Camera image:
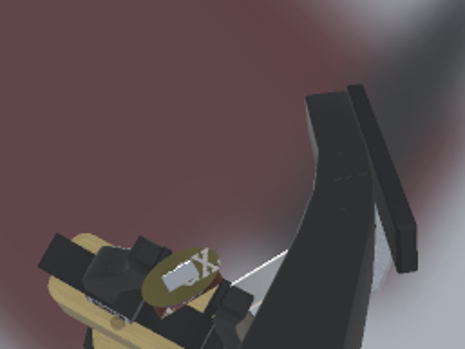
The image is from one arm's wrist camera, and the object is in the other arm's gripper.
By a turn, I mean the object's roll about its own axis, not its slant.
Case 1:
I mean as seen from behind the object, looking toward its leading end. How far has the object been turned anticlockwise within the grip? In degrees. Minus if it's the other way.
31.1

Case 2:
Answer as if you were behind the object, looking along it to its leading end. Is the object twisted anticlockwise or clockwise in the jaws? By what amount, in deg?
Anticlockwise, 31.1 degrees

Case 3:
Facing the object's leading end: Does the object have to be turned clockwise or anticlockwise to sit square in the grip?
Anticlockwise
